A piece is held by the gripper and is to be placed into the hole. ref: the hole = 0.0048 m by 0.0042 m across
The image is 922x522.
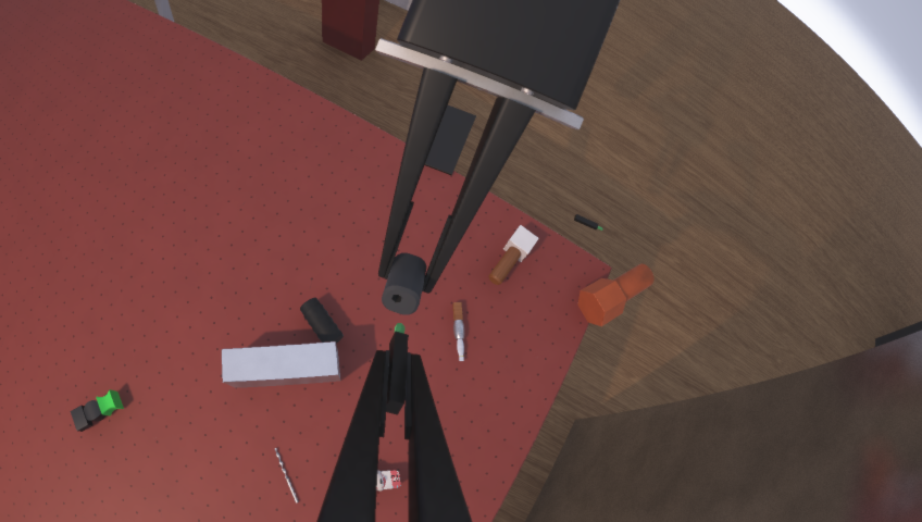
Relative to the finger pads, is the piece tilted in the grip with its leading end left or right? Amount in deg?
right, 1°
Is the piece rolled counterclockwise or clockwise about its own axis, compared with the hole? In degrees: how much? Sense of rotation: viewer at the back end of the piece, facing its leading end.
Unclear from this view: somewhere between 14° clockwise and 20° counterclockwise. I'd look again from closer, or from another side.
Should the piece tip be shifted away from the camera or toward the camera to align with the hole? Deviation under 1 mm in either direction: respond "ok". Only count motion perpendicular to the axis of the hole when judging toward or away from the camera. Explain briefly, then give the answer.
Leading end at (400, 325), hole at (397, 298)
Gap along the axis ≈ 21.9 mm
Pushed straight in, it lands at (407, 292)
Its miss has a component of 9.0 px toward the camera
Scale that way ≈ 1.81 px/mm
Offset = 9.0 / 1.81 = 5.0 mm
Final answer: away
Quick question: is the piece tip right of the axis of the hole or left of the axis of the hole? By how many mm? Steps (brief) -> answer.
Leading end at (400, 325), hole at (397, 298)
Gap along the axis ≈ 21.9 mm
Pushed straight in, it lands at (407, 292)
Its miss has a component of 8.9 px right
Scale that way ≈ 2.3 px/mm
Offset = 8.9 / 2.3 = 3.9 mm
Final answer: right, 3.9 mm
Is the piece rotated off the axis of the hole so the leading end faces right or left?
left
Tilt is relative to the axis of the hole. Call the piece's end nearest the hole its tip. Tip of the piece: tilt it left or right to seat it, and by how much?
Right by 6°
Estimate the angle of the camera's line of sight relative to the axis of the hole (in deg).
39°
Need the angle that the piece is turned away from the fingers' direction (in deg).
11°
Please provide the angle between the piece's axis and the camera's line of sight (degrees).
43°
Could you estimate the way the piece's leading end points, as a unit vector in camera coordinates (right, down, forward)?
[-0.05, -0.57, 0.82]
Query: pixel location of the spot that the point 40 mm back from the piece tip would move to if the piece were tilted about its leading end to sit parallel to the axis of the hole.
(382, 403)
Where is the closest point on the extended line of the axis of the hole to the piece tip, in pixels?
(388, 331)
